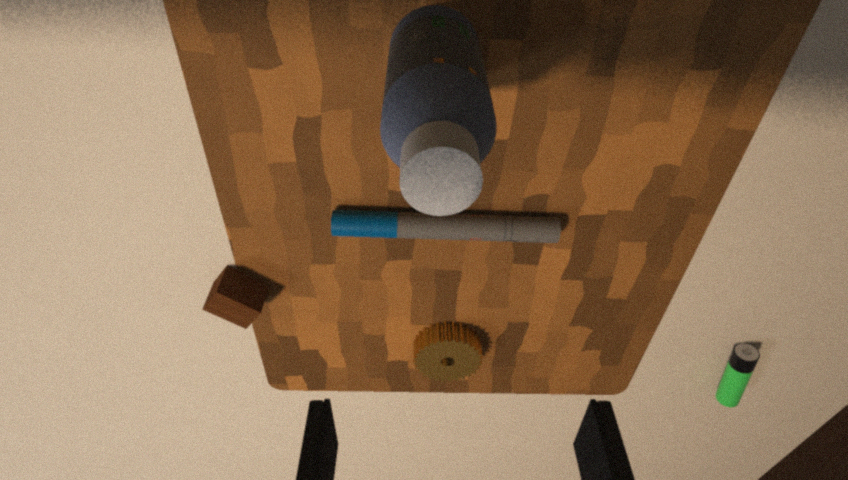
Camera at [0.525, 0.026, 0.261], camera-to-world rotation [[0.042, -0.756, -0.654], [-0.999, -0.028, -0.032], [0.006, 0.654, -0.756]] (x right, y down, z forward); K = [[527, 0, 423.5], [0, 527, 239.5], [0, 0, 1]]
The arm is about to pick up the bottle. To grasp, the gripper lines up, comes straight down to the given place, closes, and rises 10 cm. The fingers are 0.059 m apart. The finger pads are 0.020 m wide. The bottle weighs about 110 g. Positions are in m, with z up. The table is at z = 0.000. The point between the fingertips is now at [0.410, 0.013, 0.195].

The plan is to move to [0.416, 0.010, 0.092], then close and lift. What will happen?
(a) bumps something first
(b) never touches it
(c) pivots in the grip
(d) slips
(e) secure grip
e
